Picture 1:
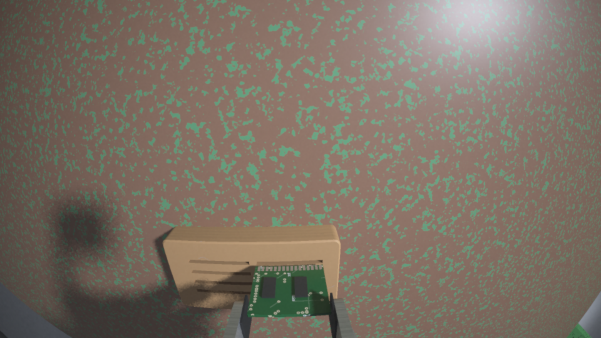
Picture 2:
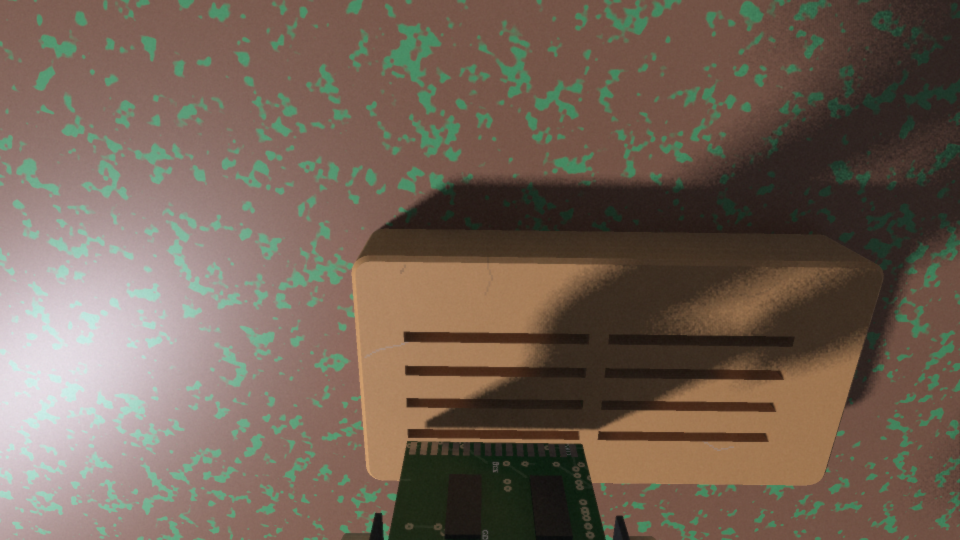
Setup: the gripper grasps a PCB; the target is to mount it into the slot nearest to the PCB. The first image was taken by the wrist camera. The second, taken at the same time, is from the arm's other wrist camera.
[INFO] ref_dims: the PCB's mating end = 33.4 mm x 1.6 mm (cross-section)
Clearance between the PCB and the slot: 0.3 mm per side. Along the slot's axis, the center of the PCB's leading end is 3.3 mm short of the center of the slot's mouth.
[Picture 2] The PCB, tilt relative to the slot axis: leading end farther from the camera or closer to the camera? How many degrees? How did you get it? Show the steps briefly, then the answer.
If it were straight, the PCB would be seen about 39° from end-on
It's seen about 39° from end-on
Its tail end leans 39 - 39 = 0°
So: 0°

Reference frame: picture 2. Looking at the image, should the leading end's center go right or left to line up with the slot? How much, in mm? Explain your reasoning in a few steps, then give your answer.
Leading end at (494, 445), slot at (493, 434)
Gap along the axis ≈ 3.3 mm
Pushed straight in, it lands at (494, 434)
Its miss has a component of 0.3 px right
Scale that way ≈ 5.08 px/mm
Offset = 0.3 / 5.08 = 0.1 mm
So: left, 0.1 mm
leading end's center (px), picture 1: (289, 266)
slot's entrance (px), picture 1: (289, 262)
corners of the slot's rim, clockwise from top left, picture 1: (255, 261), (322, 259), (322, 263), (256, 264)
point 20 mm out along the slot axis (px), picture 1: (289, 289)
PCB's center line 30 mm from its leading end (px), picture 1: (289, 310)
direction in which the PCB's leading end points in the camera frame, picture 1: [-0.03, -0.29, 0.96]
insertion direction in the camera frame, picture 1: [-0.03, -0.29, 0.96]
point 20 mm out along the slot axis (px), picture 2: (496, 512)
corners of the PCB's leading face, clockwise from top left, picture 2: (407, 440), (582, 443), (581, 449), (407, 447)
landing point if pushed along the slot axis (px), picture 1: (289, 263)
